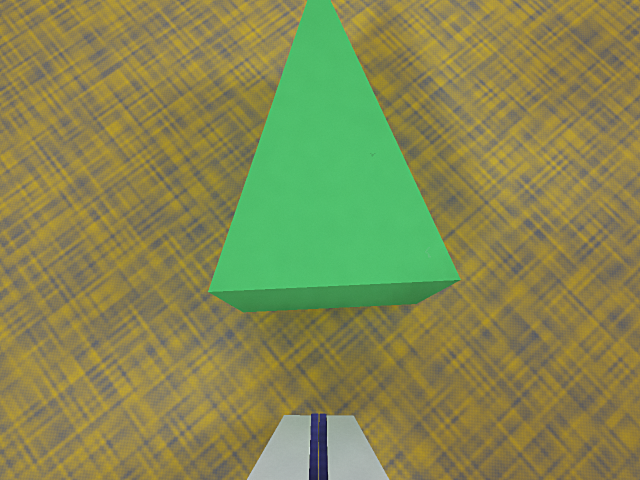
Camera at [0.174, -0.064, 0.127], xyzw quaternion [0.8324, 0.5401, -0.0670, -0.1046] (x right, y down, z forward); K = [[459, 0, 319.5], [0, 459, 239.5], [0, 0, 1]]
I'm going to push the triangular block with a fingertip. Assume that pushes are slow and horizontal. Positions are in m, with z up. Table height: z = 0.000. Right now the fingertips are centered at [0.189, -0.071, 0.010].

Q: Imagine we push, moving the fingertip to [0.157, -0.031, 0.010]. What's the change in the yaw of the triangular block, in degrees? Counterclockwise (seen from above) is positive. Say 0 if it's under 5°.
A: 24
